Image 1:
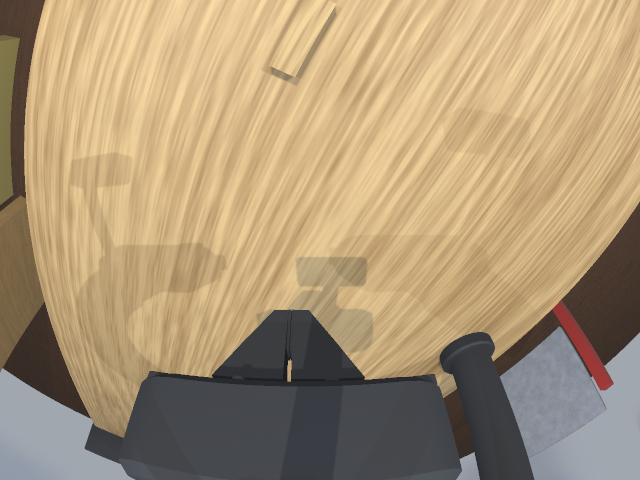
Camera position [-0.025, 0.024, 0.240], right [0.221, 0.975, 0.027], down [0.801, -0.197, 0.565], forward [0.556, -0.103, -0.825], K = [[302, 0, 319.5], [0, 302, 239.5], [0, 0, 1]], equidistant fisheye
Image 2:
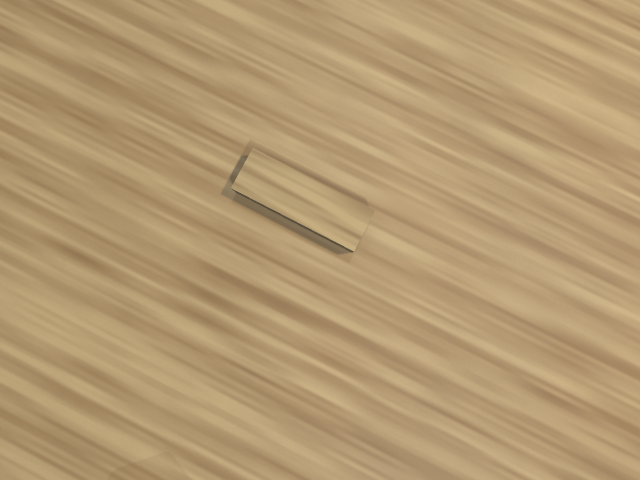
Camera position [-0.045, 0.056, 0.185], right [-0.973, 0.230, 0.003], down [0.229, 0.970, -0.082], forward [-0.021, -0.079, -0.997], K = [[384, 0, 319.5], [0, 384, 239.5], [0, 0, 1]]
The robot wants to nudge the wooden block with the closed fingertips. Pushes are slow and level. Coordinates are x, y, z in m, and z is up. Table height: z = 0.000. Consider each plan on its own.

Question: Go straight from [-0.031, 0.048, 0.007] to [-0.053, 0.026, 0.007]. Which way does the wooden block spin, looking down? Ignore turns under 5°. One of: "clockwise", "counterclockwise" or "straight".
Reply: counterclockwise

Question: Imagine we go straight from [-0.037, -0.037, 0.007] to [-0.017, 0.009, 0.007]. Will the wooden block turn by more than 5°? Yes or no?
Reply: Yes

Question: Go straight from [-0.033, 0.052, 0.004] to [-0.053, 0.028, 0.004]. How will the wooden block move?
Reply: It slides, and turns counterclockwise by about 35° (seen from above).

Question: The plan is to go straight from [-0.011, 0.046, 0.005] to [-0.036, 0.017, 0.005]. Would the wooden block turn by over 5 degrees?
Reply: Yes.

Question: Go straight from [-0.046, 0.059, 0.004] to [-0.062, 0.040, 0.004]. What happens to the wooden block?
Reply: It slides, and turns counterclockwise by about 30° (seen from above).

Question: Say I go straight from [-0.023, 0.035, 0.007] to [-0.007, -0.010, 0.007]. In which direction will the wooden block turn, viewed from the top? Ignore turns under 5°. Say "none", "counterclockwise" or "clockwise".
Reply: clockwise

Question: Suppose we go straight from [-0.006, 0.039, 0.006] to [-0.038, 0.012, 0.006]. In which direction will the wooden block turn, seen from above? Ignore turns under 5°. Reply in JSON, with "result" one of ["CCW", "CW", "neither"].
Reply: {"result": "CW"}

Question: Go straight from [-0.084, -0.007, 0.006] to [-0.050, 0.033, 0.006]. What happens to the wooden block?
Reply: It slides, and turns clockwise by about 40° (seen from above).

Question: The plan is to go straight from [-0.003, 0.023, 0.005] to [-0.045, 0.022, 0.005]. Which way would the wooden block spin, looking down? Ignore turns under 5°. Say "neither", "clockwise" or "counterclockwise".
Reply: clockwise

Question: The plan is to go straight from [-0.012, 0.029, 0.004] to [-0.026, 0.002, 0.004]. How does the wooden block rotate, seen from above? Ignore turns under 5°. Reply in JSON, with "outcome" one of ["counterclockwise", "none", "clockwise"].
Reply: {"outcome": "clockwise"}
